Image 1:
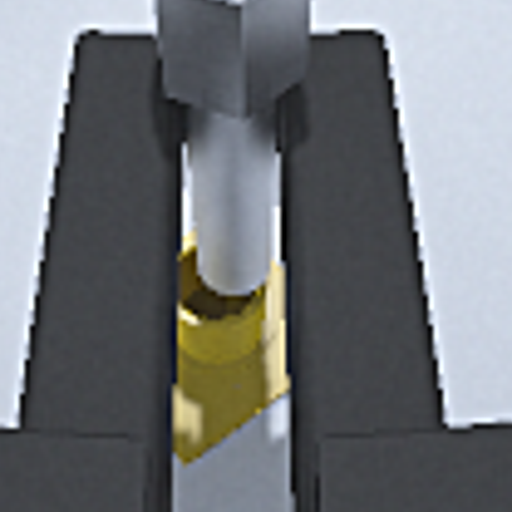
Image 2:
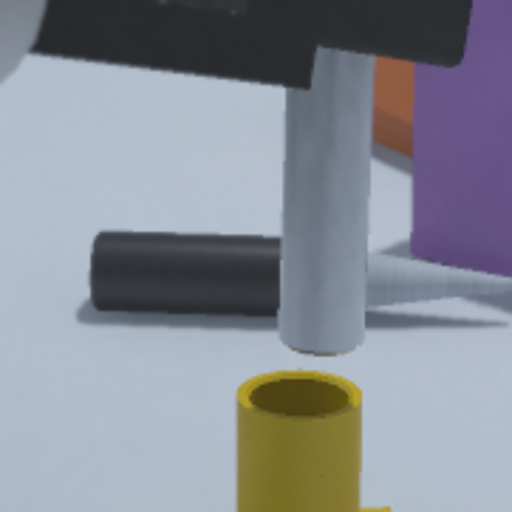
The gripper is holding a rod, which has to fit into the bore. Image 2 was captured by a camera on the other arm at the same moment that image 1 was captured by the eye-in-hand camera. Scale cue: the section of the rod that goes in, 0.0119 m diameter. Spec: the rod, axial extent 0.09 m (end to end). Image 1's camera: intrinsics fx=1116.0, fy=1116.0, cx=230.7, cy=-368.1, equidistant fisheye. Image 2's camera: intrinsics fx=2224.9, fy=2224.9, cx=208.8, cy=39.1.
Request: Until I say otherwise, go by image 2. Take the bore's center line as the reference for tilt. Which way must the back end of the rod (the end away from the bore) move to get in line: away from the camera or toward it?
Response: Toward it

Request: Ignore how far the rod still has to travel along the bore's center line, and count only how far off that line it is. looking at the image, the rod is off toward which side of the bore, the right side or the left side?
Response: the right side

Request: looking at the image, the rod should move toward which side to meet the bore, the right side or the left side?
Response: the left side

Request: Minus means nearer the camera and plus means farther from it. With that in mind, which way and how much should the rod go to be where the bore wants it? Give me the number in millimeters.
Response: +1.6 mm

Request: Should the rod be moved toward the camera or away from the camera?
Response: away from the camera

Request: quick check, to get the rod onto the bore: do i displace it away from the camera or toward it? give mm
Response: away from the camera, 1.6 mm
